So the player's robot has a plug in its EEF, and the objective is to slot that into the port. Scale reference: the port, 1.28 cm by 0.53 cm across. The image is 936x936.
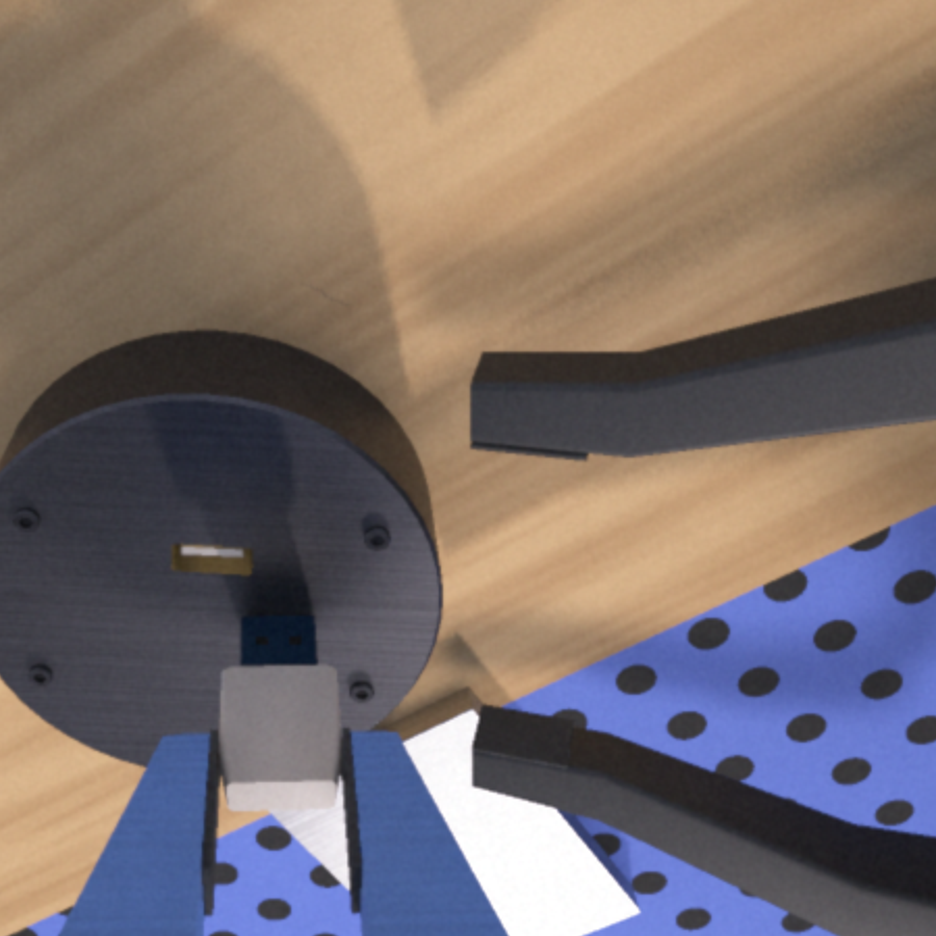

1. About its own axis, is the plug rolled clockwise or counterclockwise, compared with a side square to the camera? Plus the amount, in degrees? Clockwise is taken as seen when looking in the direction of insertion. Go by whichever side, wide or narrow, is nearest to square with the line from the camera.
0°
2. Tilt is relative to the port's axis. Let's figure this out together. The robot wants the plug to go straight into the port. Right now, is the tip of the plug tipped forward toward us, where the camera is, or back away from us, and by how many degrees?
Forward toward us, 4 degrees.
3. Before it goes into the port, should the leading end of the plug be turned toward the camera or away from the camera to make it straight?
away
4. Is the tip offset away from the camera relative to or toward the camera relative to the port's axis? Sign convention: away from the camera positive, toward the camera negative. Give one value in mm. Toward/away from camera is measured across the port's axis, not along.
+11.4
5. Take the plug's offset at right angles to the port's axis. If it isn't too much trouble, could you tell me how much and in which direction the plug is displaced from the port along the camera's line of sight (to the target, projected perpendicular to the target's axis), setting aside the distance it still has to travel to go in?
11.4 mm away from the camera
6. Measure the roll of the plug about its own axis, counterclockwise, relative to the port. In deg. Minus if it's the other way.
+3
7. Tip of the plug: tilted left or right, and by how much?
Left by 3°
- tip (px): x=278, y=624
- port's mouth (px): x=211, y=559
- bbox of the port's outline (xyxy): [171, 543, 252, 575]
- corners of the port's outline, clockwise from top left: x=171, y=543, x=252, y=548, x=251, y=575, x=171, y=570
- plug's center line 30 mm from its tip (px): x=281, y=778
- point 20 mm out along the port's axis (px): x=199, y=645
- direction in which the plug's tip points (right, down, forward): [-0.03, -0.55, 0.83]
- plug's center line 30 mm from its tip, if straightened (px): x=270, y=767
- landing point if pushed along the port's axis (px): x=278, y=622
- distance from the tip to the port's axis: 16.2 mm
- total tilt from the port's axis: 5°
